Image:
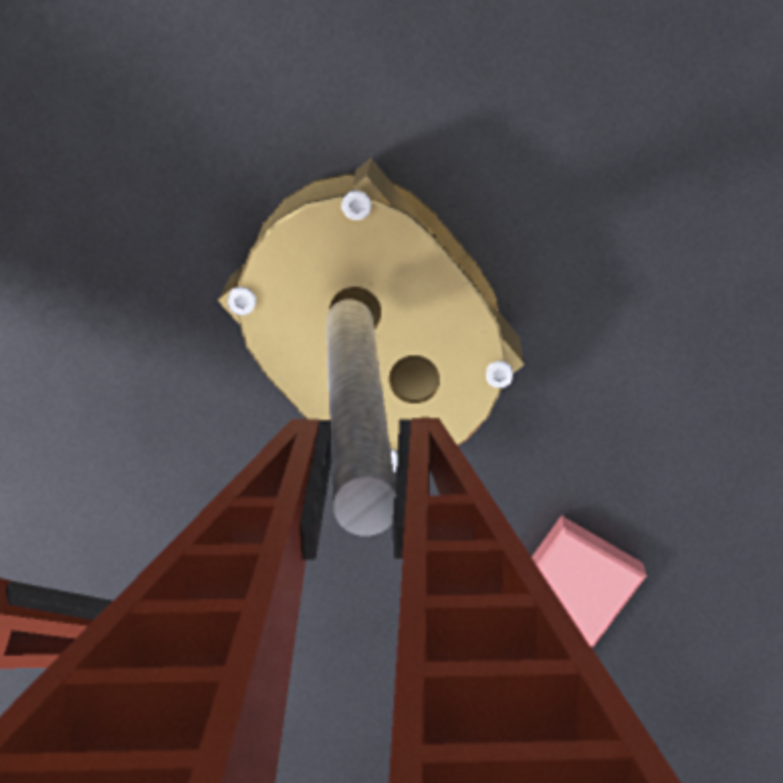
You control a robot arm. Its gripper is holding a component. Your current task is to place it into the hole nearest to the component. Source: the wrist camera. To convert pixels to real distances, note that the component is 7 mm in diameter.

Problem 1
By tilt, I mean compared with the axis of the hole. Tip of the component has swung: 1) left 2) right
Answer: 1

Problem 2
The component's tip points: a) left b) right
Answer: a

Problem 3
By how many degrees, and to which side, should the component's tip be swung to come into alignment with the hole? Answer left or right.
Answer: 5 degrees, right
